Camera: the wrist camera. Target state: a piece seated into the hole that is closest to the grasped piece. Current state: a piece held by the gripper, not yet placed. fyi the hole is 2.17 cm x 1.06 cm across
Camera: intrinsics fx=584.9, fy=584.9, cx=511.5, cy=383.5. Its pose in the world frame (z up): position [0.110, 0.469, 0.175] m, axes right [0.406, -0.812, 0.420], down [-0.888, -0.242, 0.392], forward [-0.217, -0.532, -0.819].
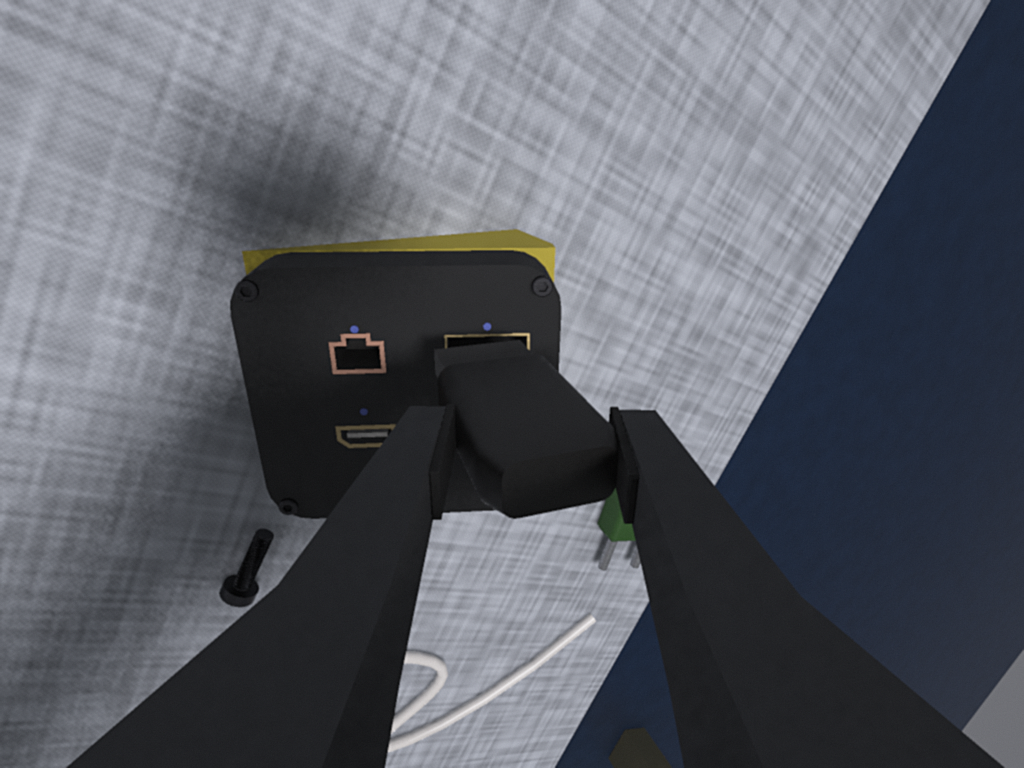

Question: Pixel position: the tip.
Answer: [478, 363]
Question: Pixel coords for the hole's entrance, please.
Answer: [487, 354]
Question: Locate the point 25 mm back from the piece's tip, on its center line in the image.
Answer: [509, 409]
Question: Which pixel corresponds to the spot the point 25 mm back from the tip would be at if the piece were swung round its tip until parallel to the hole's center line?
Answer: [481, 412]
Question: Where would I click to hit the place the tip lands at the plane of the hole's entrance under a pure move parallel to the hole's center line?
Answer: [476, 341]
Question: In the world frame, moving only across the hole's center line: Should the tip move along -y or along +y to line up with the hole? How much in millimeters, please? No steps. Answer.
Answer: 4 mm -y
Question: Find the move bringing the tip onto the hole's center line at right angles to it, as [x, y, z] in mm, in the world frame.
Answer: [-2.3, -4.3, 1.0]
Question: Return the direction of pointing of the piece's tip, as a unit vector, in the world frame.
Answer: [0.05, -0.10, -0.99]
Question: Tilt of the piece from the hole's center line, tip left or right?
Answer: left
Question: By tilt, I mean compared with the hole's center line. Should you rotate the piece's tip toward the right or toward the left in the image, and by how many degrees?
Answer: Toward the right, 13.5°
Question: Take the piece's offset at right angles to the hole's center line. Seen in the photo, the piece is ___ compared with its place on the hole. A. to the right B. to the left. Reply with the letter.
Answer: B
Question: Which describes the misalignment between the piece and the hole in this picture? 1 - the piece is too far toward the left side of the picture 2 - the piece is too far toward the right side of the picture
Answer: 1
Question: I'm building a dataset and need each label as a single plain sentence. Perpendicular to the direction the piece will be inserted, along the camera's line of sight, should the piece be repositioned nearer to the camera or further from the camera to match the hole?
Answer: It should be repositioned further from the camera.
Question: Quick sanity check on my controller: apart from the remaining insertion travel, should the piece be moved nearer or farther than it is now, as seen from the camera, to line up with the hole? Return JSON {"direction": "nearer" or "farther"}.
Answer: {"direction": "farther"}
